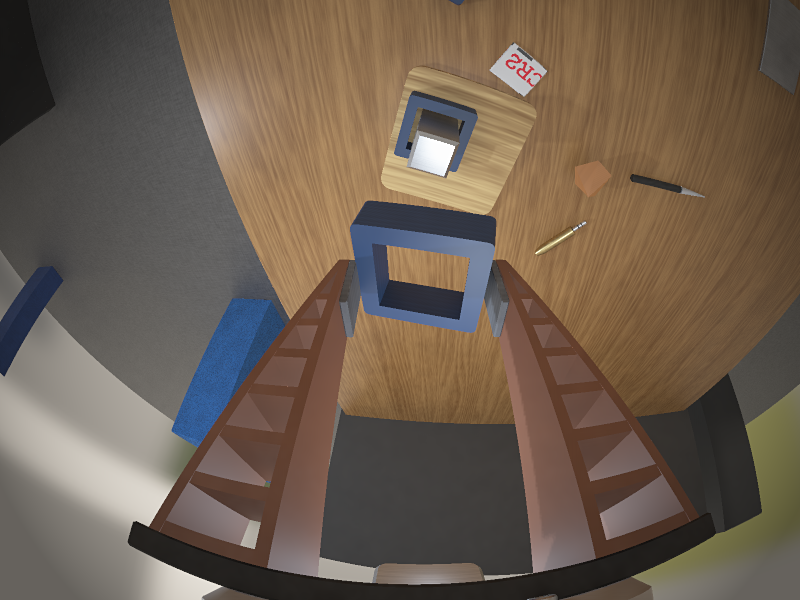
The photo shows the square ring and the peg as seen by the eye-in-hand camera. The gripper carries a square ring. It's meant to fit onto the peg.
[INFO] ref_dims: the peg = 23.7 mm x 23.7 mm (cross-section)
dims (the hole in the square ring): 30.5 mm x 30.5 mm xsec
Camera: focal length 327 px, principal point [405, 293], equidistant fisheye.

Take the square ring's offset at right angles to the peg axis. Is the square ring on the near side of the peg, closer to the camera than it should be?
No

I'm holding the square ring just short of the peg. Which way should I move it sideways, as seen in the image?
Left.

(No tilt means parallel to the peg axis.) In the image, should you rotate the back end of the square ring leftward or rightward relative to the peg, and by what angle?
Rightward, 7°

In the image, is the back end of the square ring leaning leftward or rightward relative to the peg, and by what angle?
Leftward, 7°

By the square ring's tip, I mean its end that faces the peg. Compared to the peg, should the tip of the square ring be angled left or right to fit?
Left.

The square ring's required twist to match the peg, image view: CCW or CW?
CW

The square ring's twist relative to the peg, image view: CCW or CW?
CCW

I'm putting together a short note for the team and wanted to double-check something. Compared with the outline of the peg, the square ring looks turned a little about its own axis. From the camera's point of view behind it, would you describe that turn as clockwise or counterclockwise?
Counterclockwise
